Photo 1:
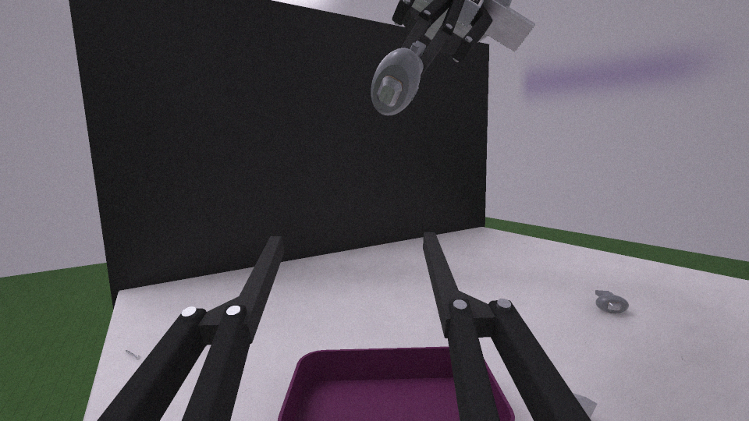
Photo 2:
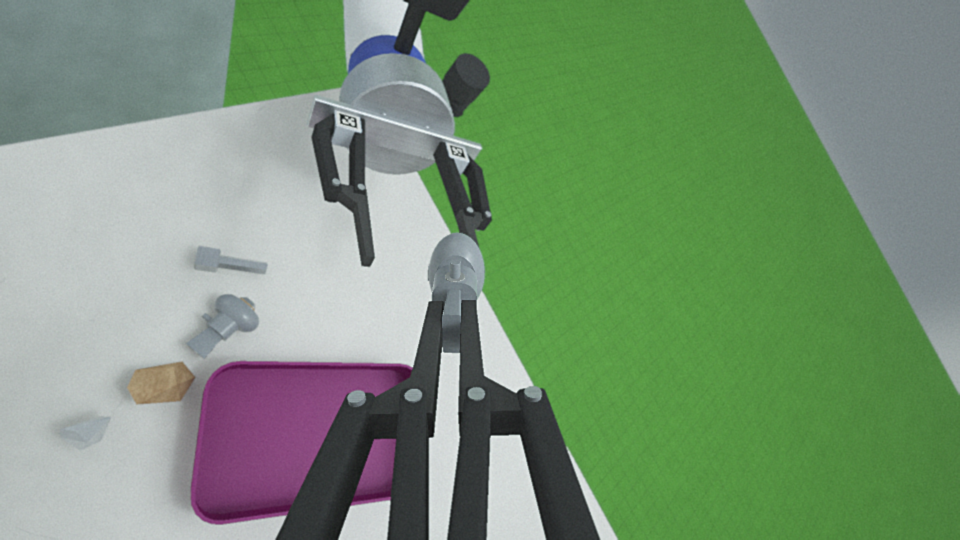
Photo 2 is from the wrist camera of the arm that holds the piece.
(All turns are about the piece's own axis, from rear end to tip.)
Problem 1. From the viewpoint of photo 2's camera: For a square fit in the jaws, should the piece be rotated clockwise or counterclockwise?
counterclockwise
